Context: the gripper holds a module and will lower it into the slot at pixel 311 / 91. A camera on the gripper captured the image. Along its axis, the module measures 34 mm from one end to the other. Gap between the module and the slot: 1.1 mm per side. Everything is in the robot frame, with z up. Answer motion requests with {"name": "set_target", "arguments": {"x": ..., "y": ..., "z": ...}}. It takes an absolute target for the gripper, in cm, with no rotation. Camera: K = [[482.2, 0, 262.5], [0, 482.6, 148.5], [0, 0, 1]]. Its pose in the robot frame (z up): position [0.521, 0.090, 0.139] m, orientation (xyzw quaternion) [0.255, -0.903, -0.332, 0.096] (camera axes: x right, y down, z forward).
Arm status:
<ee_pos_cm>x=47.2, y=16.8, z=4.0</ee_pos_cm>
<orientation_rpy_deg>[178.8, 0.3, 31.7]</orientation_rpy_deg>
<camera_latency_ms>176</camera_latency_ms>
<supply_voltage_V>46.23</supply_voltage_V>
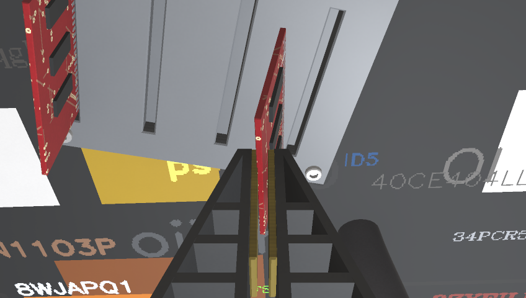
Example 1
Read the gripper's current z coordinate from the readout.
4.0

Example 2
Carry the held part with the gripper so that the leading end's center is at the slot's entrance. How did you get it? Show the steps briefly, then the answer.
Now at x=47.2, y=16.8, z=4.0
Move by x=-0.9, y=-0.4, z=-0.5
x: 47.2 - 0.9 = 46.3
y: 16.8 - 0.4 = 16.4
z: 4.0 - 0.5 = 3.5
So: {"name": "set_target", "arguments": {"x": 46.3, "y": 16.4, "z": 3.5}}
